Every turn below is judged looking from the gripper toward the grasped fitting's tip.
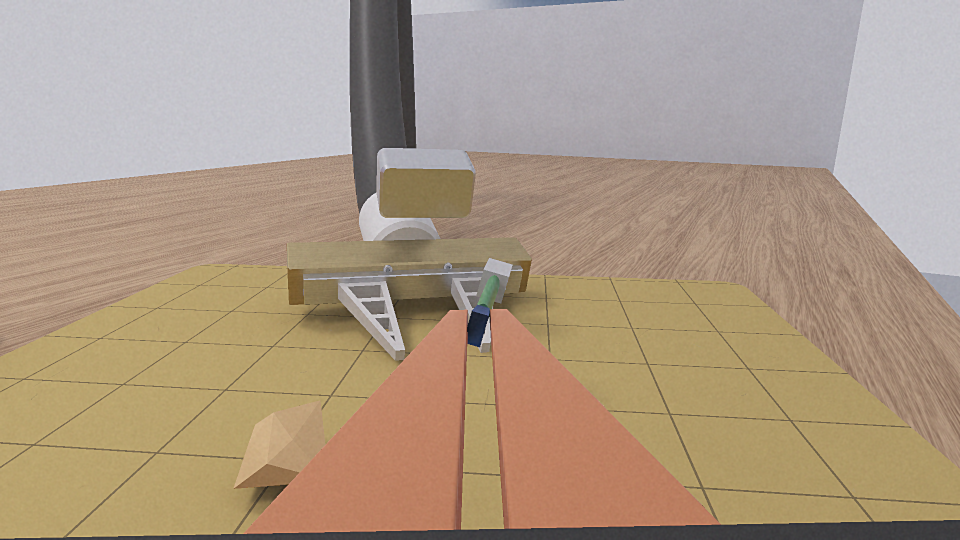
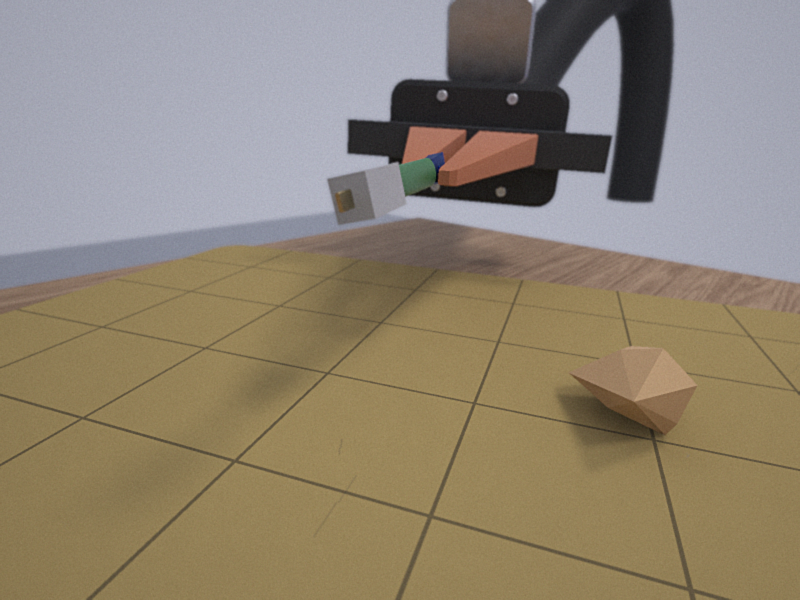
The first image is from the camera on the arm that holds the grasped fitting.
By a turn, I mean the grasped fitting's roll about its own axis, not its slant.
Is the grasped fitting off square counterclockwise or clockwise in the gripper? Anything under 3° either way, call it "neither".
clockwise

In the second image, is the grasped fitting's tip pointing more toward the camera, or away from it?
toward
